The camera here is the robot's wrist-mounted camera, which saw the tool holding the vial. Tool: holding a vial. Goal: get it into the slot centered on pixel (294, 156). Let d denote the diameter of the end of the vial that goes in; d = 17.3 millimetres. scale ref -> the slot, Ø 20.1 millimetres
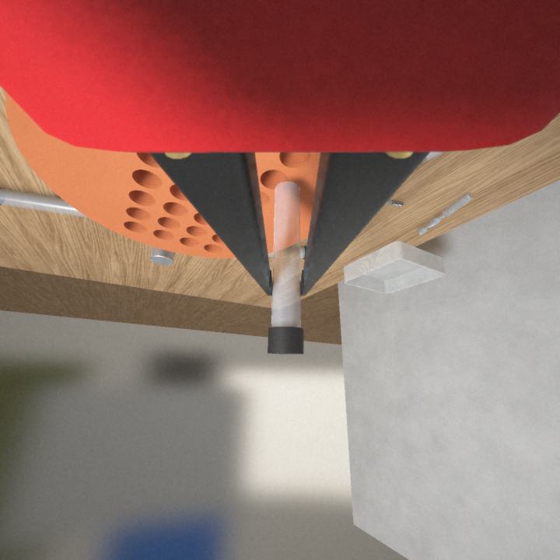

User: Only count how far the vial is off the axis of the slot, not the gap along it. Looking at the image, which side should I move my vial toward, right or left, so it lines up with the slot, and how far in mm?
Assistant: Right, 5 mm

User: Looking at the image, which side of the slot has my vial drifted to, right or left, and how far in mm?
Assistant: Left, 5 mm

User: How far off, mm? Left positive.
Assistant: 5 mm

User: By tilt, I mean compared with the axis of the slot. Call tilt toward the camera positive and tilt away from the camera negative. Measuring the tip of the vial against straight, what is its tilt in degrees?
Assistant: +4°

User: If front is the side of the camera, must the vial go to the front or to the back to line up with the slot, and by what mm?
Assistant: To the front, 18 mm.
